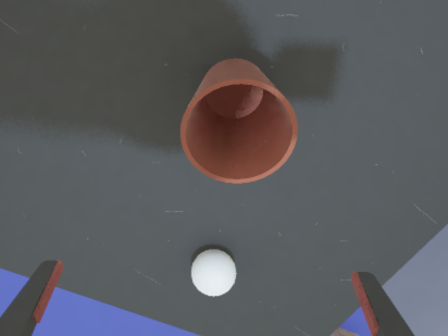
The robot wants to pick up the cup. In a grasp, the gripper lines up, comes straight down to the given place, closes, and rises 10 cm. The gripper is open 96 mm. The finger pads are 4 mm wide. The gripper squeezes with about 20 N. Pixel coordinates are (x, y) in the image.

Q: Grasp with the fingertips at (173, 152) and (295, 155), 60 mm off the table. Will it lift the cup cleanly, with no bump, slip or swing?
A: No
